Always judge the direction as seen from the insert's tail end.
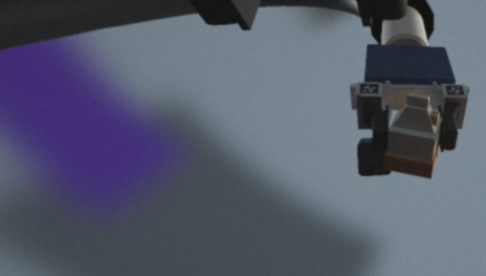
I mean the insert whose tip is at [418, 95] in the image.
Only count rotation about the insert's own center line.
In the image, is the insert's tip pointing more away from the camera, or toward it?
Toward

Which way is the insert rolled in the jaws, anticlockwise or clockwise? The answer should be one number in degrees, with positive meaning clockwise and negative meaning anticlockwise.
-17

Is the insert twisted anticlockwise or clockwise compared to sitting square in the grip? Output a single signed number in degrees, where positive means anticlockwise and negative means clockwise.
17
